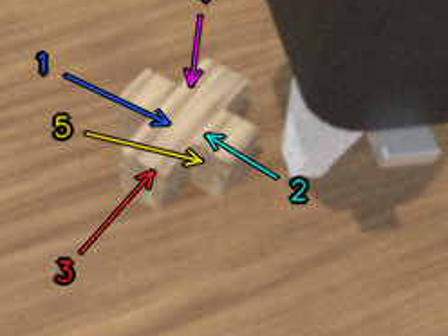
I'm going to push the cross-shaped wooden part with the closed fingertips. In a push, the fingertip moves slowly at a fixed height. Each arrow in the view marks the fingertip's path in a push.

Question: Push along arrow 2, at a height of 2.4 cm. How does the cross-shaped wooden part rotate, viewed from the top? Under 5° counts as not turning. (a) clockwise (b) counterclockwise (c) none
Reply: c
